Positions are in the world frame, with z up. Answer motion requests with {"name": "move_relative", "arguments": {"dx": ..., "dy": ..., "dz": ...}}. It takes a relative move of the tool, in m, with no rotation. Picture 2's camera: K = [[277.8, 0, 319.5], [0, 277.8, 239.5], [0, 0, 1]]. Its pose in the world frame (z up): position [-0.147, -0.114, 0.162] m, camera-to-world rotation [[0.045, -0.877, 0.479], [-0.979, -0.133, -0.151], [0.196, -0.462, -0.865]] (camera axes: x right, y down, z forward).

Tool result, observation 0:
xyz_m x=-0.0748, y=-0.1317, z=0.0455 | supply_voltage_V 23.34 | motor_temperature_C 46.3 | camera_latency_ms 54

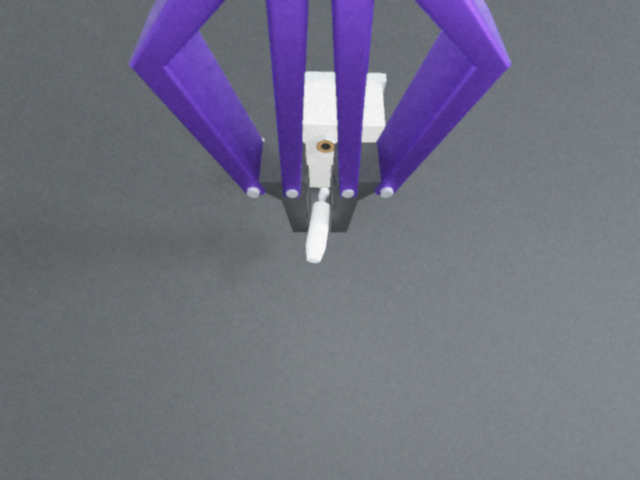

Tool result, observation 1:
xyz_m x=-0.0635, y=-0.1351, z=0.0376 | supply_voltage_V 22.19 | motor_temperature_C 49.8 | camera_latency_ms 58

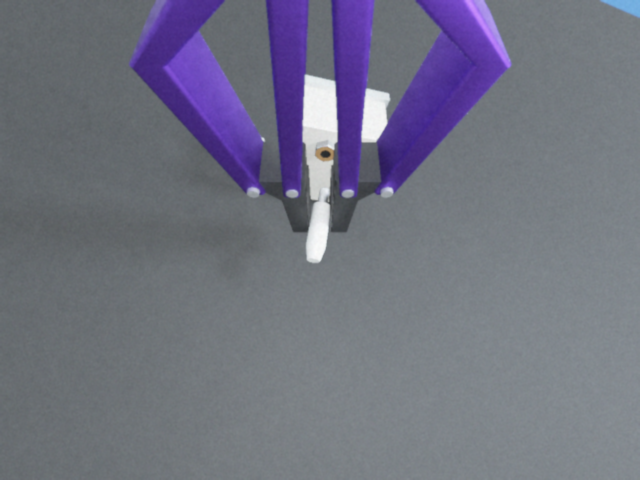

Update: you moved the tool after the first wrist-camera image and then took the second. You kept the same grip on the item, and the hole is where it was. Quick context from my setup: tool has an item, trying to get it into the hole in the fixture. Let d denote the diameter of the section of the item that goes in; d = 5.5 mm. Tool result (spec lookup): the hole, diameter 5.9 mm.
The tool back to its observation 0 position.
{"name": "move_relative", "arguments": {"dx": -0.0113, "dy": 0.0034, "dz": 0.0079}}
